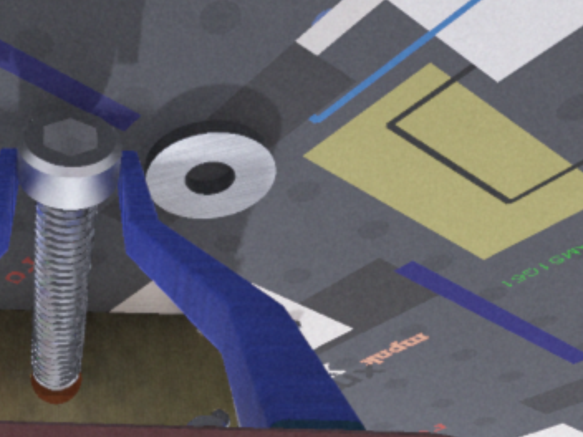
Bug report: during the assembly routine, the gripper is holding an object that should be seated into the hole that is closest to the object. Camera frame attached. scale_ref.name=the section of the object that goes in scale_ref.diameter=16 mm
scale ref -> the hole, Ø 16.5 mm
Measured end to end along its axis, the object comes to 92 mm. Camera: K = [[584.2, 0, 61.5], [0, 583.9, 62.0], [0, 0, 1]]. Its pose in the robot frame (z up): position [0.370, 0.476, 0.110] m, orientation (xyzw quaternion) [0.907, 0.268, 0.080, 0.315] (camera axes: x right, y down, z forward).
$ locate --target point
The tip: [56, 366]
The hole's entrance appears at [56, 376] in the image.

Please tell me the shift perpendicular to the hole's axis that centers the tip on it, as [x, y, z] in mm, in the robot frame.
[0.0, 0.0, 0.1]
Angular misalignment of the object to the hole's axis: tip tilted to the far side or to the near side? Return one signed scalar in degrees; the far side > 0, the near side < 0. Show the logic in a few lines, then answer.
If it were straight, the object would be seen about 25° from end-on
It's seen about 31° from end-on
Its rear end leans 31 - 25 = 6° to the far side, so its tip points to the near side
Answer: -6
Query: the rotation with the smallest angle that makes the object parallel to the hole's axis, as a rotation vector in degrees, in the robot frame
[6, 4, 2]
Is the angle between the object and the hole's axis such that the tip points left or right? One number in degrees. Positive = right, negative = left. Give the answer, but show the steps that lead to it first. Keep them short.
Tip at [56, 366]
50 mm back along its center line: [62, 258]
If it were straight, that would be at [56, 277]
The difference has a component of 6.7 px right
At about 3.74 px/mm, that's 6.7 / 3.74 = 1.8 mm
Its rear end leans asin(1.8 / 50) = 2° that way, so its tip points left
Answer: -2
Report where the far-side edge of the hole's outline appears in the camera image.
[56, 351]
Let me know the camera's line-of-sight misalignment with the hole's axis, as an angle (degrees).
24°
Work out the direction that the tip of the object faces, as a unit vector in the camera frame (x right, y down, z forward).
[-0.04, 0.85, 0.52]
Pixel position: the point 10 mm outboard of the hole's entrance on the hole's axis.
[56, 362]
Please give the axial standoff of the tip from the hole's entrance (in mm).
6.9 mm
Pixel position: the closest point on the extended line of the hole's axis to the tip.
[56, 366]
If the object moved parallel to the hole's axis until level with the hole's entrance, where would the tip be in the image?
[56, 376]
